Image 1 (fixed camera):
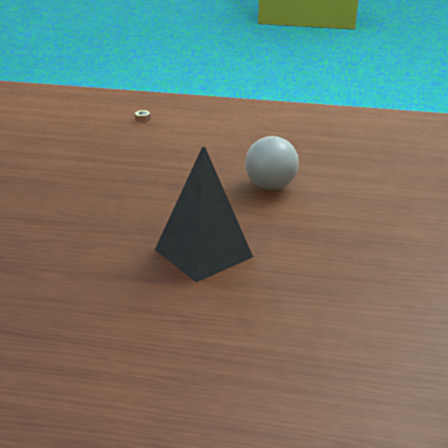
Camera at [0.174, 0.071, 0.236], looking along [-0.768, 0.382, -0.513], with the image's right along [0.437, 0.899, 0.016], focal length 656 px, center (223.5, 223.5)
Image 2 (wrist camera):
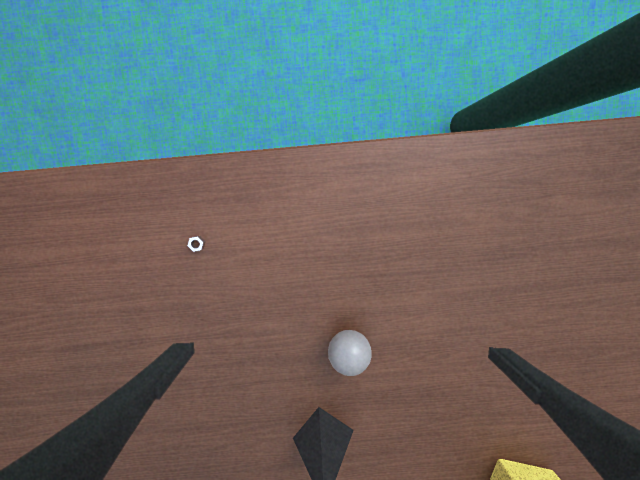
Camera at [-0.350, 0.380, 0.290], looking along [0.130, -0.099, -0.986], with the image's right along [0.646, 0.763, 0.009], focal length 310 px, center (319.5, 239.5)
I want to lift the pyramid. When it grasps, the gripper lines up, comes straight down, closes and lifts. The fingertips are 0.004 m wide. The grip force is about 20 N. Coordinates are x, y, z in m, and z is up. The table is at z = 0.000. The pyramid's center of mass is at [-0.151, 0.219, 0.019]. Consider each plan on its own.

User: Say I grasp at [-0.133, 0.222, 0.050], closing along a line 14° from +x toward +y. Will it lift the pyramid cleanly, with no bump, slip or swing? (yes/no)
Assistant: yes

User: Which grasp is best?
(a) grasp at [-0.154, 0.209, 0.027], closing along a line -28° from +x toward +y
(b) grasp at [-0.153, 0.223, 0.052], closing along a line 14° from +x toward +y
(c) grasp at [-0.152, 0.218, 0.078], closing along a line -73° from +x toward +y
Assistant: (b)

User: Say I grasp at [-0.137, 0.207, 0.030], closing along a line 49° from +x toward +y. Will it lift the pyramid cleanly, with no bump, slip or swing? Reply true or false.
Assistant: false

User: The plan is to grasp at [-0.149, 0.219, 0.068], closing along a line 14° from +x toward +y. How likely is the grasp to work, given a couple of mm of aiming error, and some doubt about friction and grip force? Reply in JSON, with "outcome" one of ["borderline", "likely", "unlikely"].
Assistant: {"outcome": "likely"}

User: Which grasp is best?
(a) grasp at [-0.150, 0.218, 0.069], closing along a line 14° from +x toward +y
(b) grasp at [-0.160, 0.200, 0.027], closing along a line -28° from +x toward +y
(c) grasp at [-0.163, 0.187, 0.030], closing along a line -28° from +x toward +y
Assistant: (a)
